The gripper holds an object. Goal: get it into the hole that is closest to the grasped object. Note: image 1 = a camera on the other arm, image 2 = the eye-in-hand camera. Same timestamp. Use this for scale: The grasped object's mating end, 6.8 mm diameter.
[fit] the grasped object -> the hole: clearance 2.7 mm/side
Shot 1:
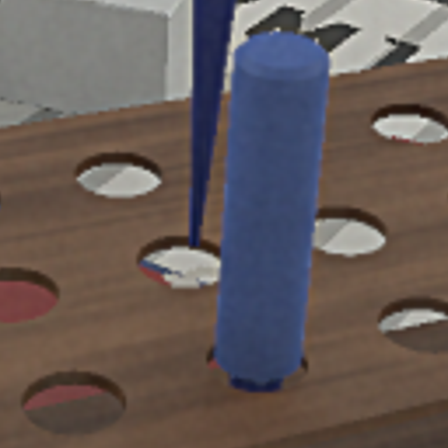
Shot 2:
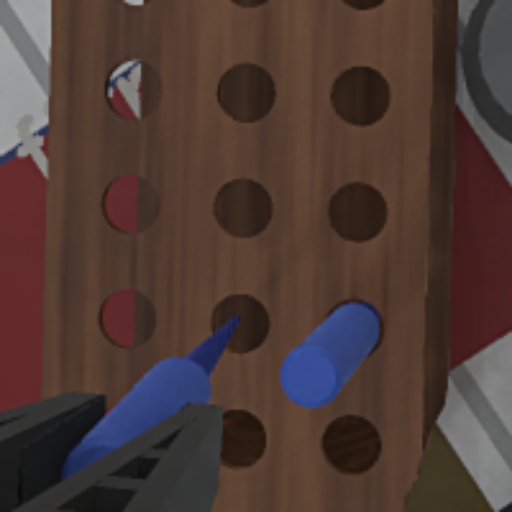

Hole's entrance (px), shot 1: [183, 260]
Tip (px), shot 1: [194, 243]
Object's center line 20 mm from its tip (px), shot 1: [204, 119]
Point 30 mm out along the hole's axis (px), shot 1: [193, 57]
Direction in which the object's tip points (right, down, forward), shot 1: [-0.08, 0.77, 0.63]
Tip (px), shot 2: [237, 318]
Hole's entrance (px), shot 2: [240, 323]
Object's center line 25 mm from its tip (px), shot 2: [213, 347]
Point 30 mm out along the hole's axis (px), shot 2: [195, 355]
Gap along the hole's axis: 2.4 mm
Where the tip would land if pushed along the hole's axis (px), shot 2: [240, 316]
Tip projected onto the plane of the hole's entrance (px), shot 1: [193, 258]
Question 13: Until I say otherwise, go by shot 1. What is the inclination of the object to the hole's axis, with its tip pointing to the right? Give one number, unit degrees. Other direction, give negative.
-1
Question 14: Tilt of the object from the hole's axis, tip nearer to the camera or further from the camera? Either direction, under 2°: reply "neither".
Further
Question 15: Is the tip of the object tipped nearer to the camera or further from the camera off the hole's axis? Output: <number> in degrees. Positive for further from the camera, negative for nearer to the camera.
6
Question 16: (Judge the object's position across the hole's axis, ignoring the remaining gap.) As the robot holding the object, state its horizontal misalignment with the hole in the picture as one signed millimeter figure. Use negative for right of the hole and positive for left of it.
-1.3 mm
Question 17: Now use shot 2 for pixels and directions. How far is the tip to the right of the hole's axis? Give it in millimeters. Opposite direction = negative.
0.0
